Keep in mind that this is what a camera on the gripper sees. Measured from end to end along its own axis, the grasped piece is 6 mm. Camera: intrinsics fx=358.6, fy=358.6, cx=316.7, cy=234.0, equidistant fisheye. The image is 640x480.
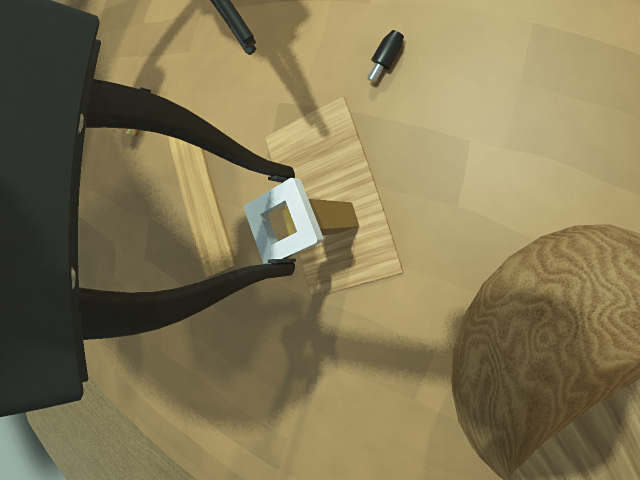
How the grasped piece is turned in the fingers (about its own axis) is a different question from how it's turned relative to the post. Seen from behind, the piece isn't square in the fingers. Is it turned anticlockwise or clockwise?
anticlockwise

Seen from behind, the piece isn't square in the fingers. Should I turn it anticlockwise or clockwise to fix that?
clockwise

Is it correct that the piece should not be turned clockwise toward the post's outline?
No

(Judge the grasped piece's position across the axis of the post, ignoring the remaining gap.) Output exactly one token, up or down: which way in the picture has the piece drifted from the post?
down

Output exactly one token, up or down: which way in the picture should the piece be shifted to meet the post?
up

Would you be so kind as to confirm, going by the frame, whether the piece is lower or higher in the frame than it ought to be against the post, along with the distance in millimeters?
Lower, 1.3 mm

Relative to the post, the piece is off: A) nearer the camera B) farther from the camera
B

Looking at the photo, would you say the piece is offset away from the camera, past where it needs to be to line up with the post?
Yes

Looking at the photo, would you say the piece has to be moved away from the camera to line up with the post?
No
